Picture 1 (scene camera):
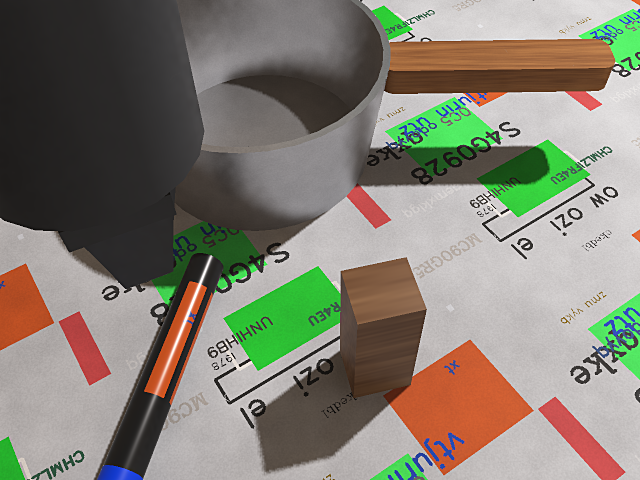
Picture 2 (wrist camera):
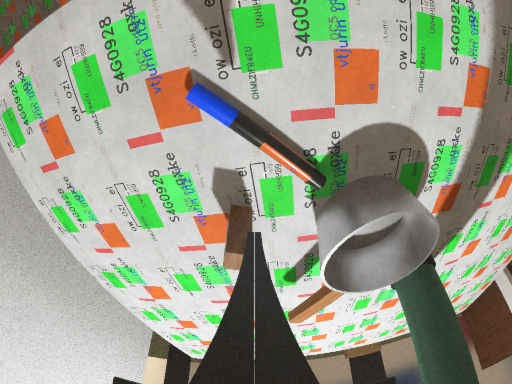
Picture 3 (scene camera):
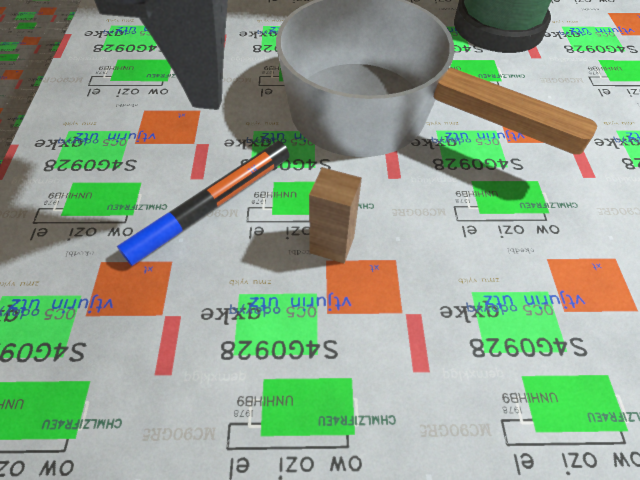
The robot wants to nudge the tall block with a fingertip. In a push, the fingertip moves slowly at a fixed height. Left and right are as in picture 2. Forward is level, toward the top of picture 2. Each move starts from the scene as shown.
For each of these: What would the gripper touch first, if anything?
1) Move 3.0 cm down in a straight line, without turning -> Nothing
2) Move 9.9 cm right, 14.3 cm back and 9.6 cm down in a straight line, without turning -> The pan
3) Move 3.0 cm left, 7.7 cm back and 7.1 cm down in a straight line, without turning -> The tall block
